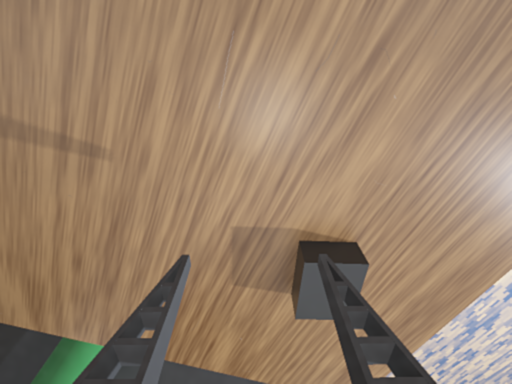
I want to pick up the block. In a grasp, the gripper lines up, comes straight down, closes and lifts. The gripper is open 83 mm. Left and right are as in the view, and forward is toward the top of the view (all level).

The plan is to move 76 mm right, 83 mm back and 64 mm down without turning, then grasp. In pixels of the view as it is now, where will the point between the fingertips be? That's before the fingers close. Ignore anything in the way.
(328, 278)

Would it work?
Yes.
